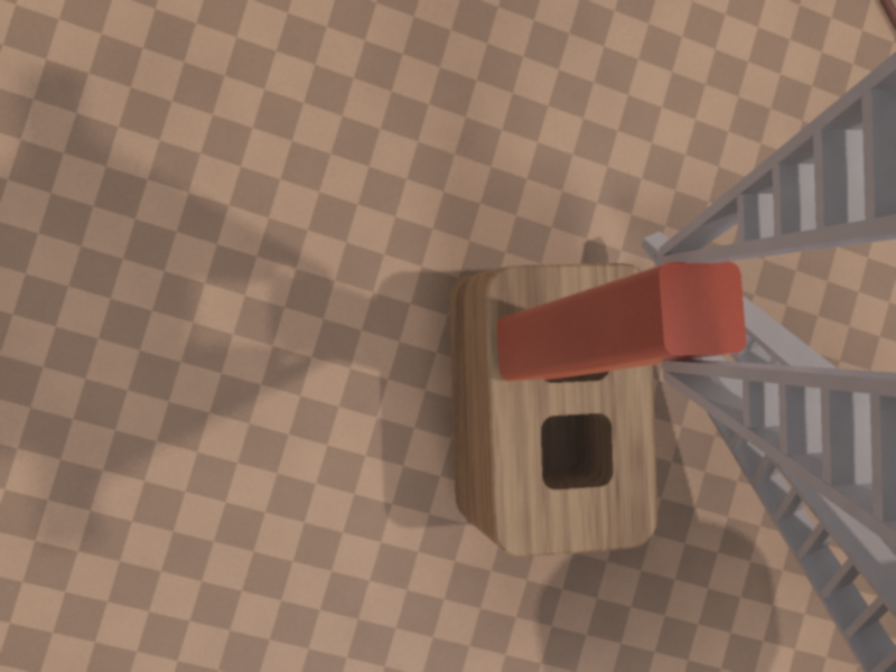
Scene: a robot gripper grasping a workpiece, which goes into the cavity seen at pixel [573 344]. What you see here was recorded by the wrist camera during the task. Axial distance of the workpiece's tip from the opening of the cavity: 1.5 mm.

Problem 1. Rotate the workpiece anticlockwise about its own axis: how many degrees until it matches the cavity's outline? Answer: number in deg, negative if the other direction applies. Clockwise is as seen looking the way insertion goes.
0
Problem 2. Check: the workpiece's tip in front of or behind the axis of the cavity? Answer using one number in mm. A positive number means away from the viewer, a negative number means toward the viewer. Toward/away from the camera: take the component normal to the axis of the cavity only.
-11.7
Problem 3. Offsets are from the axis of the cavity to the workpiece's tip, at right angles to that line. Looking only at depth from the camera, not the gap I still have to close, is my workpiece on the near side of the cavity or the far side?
It's on the near side.
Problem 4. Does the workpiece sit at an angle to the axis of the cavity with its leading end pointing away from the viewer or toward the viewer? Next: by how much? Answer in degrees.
Toward, 5°
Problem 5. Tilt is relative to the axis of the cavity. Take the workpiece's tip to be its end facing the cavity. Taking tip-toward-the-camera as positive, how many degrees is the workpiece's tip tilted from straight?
5 degrees
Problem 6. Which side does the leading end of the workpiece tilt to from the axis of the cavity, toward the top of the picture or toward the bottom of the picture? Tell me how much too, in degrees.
Down, 6°
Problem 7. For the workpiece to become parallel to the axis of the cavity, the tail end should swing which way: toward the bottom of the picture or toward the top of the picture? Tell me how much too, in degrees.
Down, 6°
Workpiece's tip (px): [528, 348]
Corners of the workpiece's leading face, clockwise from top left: [496, 317], [555, 315], [559, 378], [500, 381]
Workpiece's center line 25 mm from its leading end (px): [570, 338]
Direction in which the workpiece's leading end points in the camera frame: [-0.29, 0.09, 0.95]
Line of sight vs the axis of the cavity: 19°
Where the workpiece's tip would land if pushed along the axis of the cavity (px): [526, 348]
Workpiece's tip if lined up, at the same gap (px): [575, 345]
